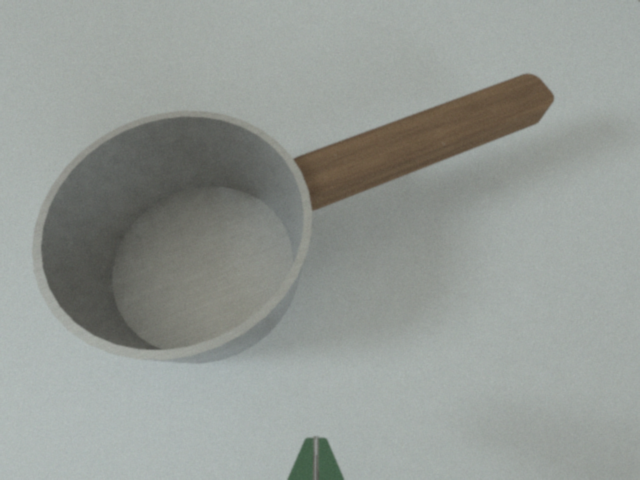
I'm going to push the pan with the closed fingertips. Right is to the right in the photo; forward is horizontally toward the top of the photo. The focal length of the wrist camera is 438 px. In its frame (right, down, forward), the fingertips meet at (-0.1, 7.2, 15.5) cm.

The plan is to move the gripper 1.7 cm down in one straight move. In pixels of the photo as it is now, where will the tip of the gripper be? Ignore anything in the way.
(316, 443)

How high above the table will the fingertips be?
3.2 cm

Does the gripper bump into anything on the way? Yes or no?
No
